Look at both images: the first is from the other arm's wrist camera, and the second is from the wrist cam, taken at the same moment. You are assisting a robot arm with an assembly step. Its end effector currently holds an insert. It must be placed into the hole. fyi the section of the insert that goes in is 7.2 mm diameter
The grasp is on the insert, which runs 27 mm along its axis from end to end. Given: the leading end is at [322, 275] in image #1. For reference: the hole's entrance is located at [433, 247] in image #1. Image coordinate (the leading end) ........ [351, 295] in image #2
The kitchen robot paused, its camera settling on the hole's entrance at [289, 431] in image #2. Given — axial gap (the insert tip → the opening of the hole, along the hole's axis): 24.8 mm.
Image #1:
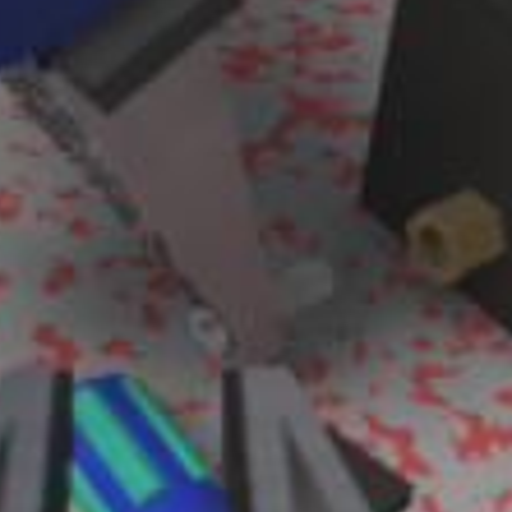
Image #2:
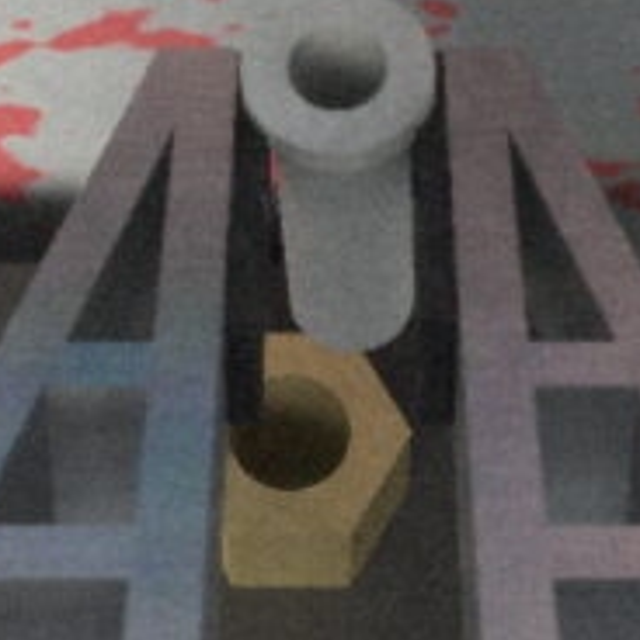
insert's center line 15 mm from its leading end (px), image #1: [260, 306]
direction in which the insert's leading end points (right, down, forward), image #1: [0.81, -0.40, 0.43]

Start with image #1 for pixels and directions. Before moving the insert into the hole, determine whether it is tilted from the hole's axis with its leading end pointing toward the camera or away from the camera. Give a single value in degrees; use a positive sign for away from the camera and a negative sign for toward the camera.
-1

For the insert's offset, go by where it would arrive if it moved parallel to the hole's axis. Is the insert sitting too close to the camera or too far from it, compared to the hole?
Too far

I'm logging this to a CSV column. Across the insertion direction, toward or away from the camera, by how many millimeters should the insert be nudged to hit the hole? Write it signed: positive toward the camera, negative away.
2
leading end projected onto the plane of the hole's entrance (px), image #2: [350, 433]

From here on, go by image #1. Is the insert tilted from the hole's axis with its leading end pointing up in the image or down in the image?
up

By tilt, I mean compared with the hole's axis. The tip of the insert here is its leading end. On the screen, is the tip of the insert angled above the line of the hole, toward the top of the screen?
Yes
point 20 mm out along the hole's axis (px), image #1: [355, 280]

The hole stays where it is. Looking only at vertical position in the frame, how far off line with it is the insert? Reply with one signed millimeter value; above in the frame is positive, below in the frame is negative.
+3 mm

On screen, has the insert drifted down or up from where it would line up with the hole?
Up
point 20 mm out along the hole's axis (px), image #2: [284, 323]
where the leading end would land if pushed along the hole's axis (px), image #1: [419, 234]
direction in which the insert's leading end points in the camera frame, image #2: [0.03, 0.52, 0.85]

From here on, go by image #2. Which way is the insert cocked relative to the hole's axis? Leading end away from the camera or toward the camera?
toward

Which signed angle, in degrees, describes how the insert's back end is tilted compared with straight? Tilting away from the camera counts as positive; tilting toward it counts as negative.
+3°
